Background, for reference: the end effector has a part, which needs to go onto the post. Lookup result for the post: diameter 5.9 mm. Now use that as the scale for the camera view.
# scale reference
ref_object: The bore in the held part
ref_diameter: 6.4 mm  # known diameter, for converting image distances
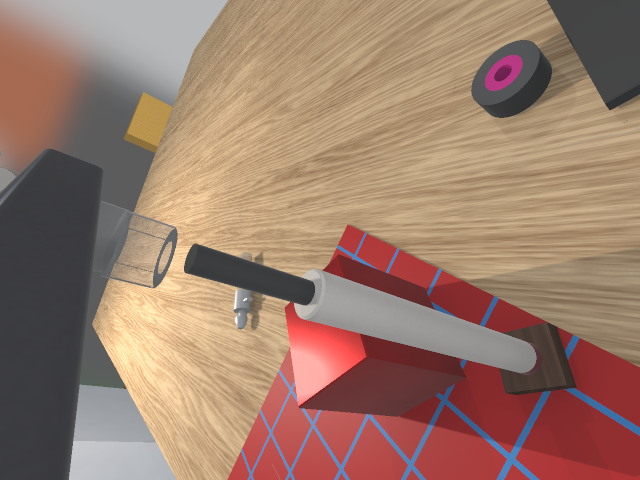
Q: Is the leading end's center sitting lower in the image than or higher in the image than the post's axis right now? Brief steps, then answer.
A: Leading end at (164, 257), post at (190, 258)
Gap along the axis ≈ 4.4 mm
Pushed straight on, it lands at (188, 264)
Its miss has a component of 6.4 px down in the image
Scale that way ≈ 5.32 px/mm
Offset = 6.4 / 5.32 = 1.2 mm
So: lower
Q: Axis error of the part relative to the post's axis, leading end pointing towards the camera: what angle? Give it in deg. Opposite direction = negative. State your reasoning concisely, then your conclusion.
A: If it were straight, the part would be seen about 78° from end-on
It's seen about 78° from end-on
Its tail end leans 78 - 78 = 0°
So: 0
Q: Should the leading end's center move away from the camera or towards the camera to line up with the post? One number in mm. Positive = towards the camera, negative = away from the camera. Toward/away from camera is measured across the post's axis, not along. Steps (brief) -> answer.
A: Leading end at (164, 257), post at (190, 258)
Gap along the axis ≈ 4.4 mm
Pushed straight on, it lands at (188, 264)
Its miss has a component of 0.2 px away from the camera
Scale that way ≈ 1.48 px/mm
Offset = 0.2 / 1.48 = 0.1 mm
So: +0.1
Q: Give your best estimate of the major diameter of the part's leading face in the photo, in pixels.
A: 65 px
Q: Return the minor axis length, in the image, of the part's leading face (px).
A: 15 px
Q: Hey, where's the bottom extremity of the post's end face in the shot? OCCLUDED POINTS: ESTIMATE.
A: (185, 273)
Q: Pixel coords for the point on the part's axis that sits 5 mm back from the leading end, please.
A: (136, 249)
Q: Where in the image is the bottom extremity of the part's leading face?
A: (153, 288)
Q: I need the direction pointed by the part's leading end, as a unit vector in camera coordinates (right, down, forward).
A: [0.78, 0.32, 0.55]
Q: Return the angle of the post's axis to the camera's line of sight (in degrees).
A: 74°
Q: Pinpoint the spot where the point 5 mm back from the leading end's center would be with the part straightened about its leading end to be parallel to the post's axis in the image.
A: (136, 249)
